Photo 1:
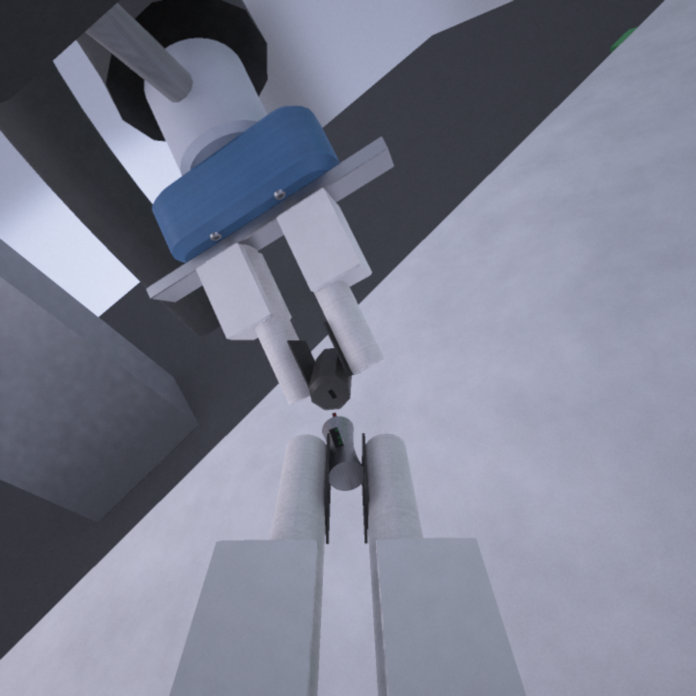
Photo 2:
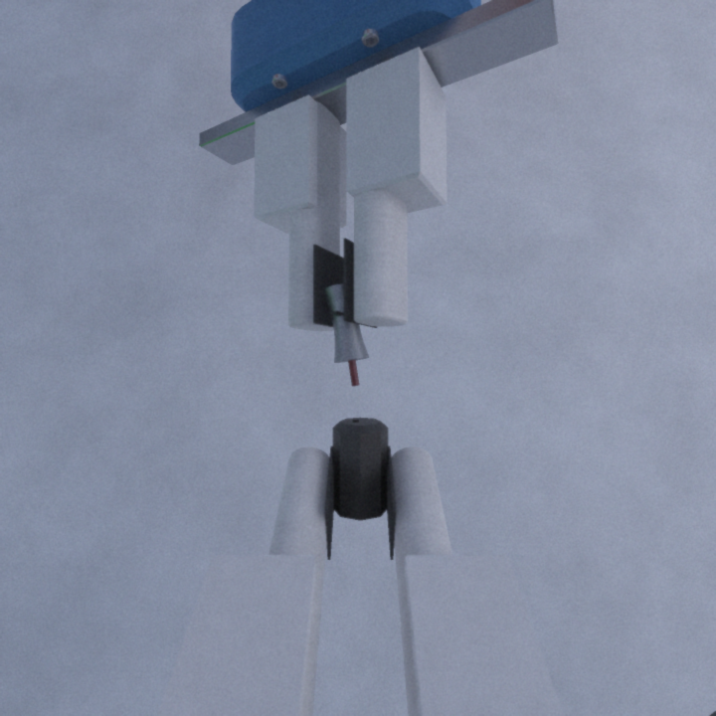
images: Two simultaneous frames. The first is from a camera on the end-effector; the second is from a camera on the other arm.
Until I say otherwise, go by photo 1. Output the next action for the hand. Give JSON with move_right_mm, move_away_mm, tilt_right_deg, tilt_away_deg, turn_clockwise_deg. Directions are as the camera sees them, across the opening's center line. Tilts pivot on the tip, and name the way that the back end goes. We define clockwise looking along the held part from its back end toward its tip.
{"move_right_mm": -2.1, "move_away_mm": -2.9, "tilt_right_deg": -10, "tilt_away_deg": 1, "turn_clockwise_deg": -15}
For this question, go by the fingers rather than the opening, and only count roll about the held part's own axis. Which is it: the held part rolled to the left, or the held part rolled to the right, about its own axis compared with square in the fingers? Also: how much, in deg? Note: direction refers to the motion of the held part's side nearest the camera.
Unclear from this view: somewhere between 20 degrees left and 9 degrees right. I'd look again from closer, or from another side.
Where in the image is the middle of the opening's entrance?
(332, 394)
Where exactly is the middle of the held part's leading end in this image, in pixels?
(335, 416)
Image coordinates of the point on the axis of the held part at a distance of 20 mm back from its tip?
(342, 450)
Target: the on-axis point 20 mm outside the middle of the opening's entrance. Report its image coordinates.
(328, 424)
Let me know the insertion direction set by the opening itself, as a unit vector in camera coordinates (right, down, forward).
[0.03, -0.43, 0.90]
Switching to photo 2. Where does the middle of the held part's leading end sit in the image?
(355, 385)
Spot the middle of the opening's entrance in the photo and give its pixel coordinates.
(355, 421)
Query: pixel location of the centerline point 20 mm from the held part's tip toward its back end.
(346, 324)
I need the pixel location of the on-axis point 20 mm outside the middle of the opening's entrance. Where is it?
(355, 357)
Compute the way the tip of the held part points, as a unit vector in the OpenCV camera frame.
[0.15, 0.99, -0.05]
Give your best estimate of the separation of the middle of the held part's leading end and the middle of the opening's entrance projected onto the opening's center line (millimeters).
10.7
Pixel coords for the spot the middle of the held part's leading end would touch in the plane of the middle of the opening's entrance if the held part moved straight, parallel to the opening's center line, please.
(355, 419)
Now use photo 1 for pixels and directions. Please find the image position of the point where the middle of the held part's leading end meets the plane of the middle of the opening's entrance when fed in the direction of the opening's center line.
(337, 400)
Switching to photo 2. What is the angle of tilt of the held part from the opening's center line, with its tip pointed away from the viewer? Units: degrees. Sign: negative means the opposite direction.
-6
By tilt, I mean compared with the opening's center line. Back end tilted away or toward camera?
away
